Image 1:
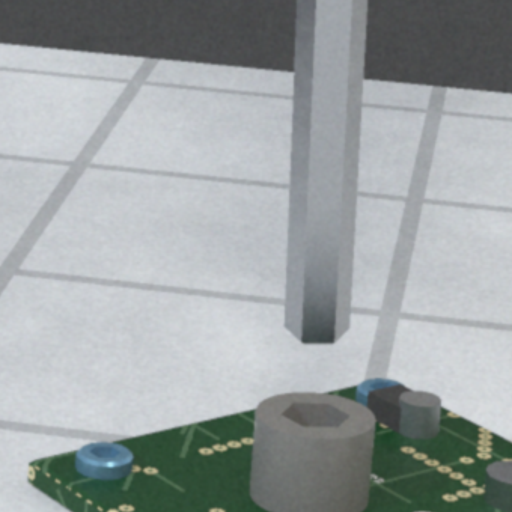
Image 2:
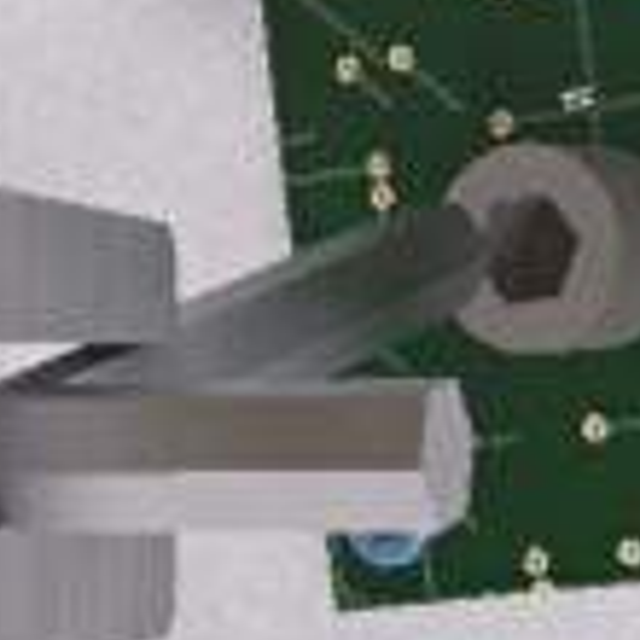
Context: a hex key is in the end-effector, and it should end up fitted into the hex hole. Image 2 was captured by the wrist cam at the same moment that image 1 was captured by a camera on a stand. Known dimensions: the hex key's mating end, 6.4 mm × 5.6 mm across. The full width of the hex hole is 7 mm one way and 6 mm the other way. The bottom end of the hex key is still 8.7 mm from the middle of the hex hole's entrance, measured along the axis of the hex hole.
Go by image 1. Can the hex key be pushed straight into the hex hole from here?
No. Tilt the hex key's rear end 12.6 deg away from the camera, pivoting on its tip. Turn it 7.1 deg counterclockwise, as seen from its rear end. Move the hex key 1 mm right. Then guide it straight in.
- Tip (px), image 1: (316, 330)
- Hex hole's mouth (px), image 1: (315, 414)
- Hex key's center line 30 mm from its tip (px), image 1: (329, 57)
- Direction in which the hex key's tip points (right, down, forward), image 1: [0.00, 0.88, 0.48]
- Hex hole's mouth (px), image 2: (525, 248)
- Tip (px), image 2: (440, 254)
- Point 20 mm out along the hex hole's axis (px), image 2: (346, 251)
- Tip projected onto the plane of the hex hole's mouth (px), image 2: (515, 252)
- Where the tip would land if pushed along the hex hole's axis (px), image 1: (309, 412)
